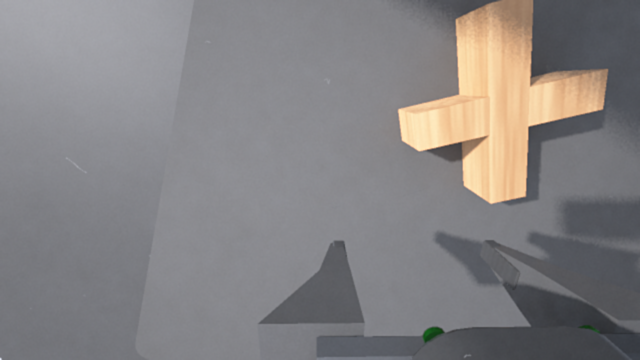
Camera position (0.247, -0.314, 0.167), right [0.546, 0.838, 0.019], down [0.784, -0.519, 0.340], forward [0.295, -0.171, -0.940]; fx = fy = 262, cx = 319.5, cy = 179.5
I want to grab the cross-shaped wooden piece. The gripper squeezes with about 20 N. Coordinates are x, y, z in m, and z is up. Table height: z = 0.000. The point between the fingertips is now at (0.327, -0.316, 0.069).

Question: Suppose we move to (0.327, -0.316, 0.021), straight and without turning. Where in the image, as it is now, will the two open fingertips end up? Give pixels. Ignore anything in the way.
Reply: (335, 202) and (434, 202)

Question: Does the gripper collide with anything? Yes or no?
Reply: No
